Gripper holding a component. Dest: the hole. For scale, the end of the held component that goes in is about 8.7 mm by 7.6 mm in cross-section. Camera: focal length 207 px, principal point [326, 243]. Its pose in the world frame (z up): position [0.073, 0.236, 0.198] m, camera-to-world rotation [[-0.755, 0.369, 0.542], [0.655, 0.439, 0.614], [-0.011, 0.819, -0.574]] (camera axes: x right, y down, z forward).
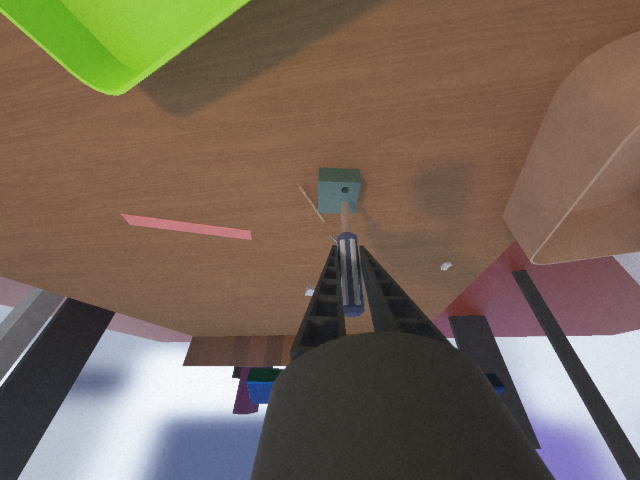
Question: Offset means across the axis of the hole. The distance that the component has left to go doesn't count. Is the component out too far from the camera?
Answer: Yes

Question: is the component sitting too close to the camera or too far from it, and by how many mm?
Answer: too far from the camera, 2.7 mm

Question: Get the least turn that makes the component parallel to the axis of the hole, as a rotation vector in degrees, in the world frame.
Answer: [1, 0, 0]

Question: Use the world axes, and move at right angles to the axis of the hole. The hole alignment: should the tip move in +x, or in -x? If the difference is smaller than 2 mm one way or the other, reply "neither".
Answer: -x

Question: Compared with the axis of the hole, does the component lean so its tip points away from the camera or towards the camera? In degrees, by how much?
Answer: 1° towards

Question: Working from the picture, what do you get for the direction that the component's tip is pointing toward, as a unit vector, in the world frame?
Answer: [0.00, -0.02, -1.00]

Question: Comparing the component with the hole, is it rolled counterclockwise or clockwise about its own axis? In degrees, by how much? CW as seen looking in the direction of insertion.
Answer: Hard to tell from this view: somewhere between 4° clockwise and 33° counterclockwise. A closer look or another angle would help.

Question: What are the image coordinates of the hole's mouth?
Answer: [345, 190]

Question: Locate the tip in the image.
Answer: [344, 203]

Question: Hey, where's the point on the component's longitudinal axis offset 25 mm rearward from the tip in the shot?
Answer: [345, 222]

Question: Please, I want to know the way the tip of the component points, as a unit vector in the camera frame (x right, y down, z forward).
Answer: [0.00, -0.83, 0.56]

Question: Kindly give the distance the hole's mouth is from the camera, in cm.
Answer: 23.0 cm

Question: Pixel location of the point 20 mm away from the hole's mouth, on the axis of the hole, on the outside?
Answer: [346, 203]

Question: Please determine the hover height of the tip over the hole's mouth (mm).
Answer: 18.1

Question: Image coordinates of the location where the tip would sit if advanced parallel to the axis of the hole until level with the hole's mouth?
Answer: [343, 192]
